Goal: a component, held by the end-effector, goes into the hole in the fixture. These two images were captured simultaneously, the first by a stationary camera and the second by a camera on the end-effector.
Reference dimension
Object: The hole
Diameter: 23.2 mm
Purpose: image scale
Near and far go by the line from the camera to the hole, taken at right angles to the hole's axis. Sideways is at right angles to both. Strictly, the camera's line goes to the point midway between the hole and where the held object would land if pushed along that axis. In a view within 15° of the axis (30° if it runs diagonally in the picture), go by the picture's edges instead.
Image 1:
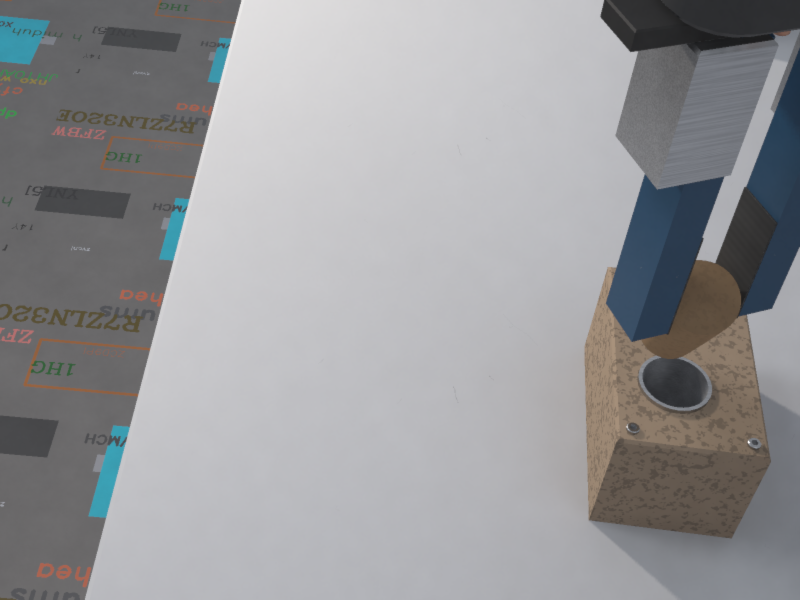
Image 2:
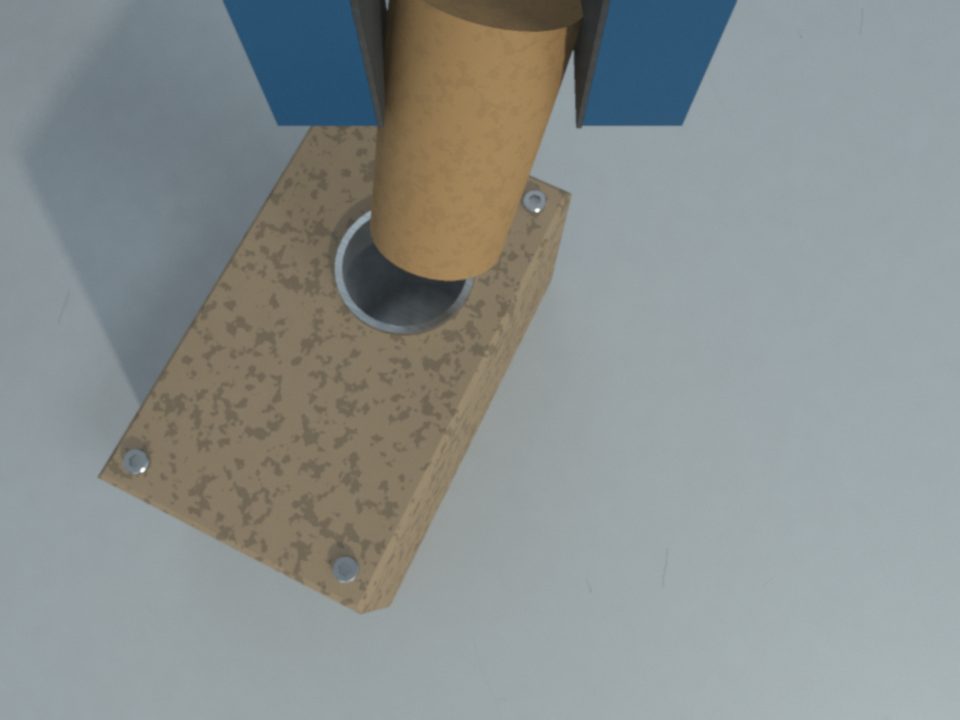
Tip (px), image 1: [668, 329]
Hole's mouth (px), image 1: [675, 381]
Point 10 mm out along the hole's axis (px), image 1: [682, 363]
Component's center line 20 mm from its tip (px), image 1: [685, 313]
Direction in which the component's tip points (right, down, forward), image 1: [-0.04, 0.27, 0.96]
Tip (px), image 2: [437, 233]
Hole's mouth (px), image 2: [405, 265]
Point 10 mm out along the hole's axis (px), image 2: [399, 244]
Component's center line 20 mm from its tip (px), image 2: [461, 121]
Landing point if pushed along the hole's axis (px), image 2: [443, 289]
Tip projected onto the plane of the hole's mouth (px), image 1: [651, 376]
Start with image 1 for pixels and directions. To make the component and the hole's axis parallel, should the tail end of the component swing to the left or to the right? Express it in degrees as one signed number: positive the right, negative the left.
-9
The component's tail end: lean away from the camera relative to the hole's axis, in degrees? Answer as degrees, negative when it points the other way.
-27
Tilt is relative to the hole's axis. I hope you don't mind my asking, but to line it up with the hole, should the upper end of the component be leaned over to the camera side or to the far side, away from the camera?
Far side
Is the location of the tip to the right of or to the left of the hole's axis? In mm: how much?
8 mm left
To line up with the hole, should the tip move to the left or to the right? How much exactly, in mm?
8 mm right
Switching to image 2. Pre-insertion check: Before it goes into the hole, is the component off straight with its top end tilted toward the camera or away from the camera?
Its top end is tilted 24° away from the camera.
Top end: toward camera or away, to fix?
toward
